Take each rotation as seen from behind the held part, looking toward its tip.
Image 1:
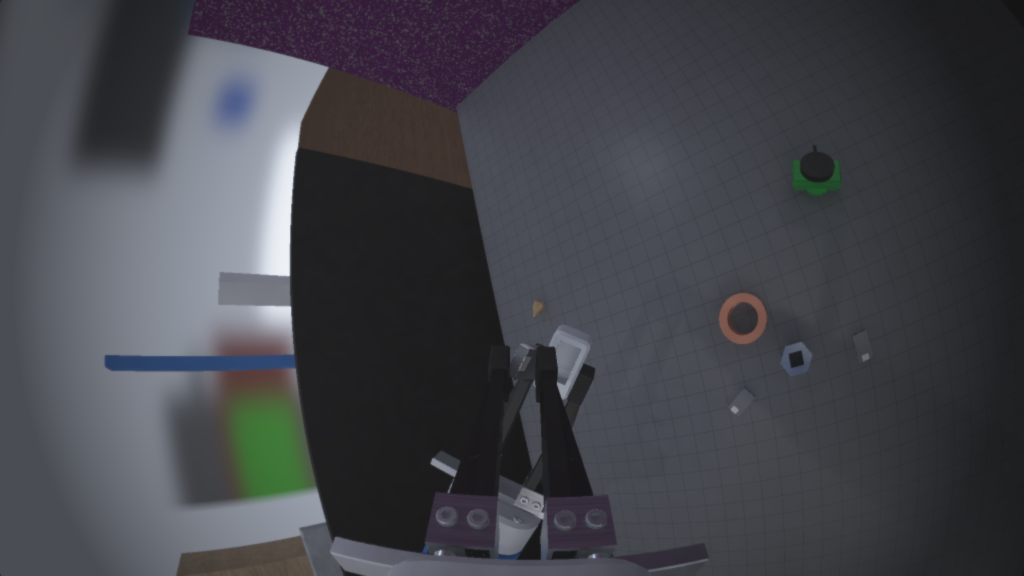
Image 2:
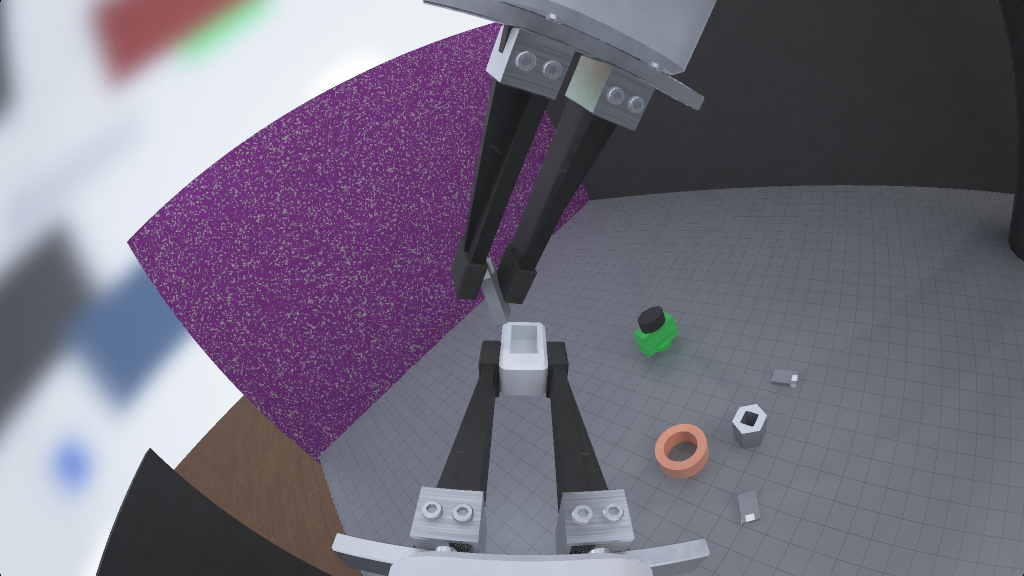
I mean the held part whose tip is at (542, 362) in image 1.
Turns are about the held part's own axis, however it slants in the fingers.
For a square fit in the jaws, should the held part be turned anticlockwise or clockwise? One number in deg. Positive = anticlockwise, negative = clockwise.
+28
